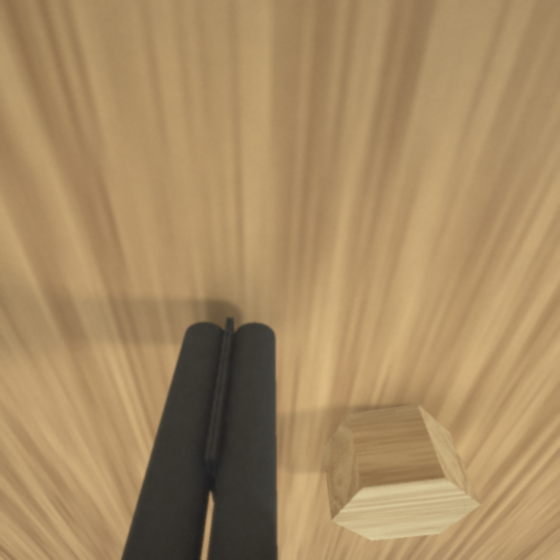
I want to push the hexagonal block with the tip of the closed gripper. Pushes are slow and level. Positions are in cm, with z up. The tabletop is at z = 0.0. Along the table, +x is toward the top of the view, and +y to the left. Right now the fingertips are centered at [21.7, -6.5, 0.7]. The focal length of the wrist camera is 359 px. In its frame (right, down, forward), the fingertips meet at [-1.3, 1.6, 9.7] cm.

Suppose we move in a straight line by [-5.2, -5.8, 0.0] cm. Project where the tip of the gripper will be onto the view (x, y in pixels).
[404, 443]

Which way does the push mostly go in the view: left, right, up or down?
right

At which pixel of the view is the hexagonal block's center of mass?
[393, 473]

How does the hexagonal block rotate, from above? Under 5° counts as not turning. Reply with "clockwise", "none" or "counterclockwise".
clockwise

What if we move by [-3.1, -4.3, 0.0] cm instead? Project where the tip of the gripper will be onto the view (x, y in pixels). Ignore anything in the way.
[373, 408]

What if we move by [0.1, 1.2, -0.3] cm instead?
[189, 331]

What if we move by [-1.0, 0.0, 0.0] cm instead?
[234, 365]

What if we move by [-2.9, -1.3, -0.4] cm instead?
[279, 395]
